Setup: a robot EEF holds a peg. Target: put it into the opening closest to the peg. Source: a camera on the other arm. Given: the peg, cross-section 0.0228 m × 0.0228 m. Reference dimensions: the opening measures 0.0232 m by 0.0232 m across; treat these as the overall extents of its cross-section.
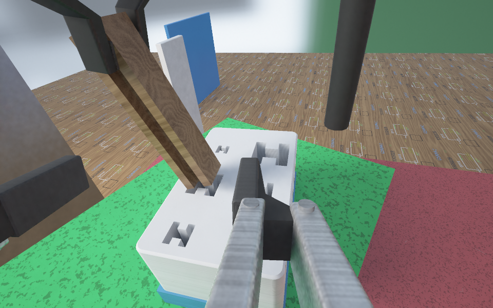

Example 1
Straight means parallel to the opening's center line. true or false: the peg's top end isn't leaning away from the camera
false

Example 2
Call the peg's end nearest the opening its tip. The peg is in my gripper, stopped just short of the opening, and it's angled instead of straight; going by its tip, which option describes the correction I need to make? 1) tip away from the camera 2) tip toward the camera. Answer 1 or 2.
1

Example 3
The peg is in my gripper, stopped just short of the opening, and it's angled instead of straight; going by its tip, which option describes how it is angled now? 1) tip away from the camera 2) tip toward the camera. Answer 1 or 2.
2

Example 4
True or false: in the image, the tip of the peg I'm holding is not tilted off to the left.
True
